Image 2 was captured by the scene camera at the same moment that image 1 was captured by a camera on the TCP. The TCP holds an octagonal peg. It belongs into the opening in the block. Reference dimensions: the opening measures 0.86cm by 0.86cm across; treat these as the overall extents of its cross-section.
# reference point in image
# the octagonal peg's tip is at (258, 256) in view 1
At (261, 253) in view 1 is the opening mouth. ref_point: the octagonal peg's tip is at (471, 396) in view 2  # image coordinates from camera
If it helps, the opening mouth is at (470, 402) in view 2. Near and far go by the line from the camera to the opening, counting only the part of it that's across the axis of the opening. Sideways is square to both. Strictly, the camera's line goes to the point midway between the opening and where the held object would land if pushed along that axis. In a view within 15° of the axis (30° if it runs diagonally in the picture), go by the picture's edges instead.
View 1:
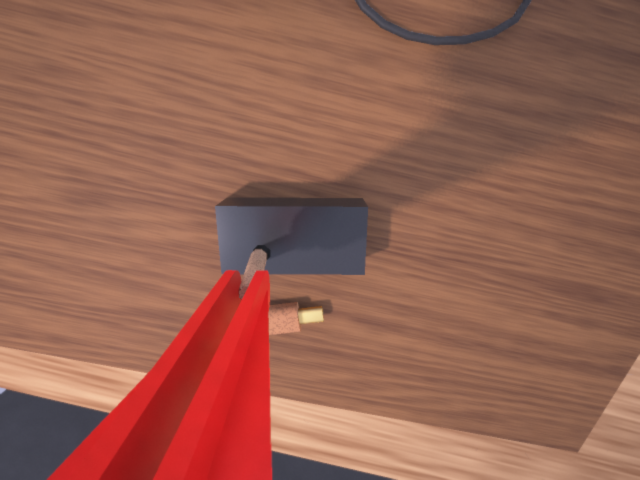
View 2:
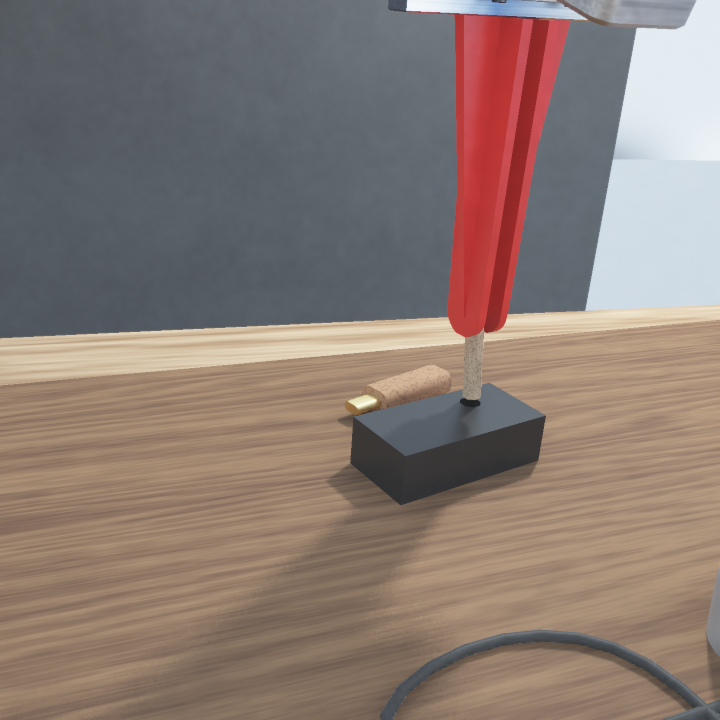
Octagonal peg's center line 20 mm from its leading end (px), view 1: (253, 274)
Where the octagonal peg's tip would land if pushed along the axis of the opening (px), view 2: (470, 401)
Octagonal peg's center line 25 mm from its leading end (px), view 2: (474, 341)
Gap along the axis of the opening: 2.3 mm
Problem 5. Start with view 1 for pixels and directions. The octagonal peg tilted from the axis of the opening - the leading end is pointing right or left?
Left
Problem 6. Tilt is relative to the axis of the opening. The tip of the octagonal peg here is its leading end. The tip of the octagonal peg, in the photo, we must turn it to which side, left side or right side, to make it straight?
right
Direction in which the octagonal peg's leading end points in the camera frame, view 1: [-0.06, -0.36, 0.93]
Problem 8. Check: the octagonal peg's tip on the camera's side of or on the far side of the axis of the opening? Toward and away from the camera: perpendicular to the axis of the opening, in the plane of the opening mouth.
Far side
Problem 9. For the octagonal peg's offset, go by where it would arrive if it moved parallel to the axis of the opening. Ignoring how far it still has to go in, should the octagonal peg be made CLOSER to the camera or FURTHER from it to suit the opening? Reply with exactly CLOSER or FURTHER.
CLOSER
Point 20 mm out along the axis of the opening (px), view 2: (475, 358)
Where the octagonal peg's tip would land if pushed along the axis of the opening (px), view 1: (259, 254)
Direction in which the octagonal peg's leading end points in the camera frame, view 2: [0.01, 0.92, 0.40]
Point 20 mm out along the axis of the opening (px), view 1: (254, 269)
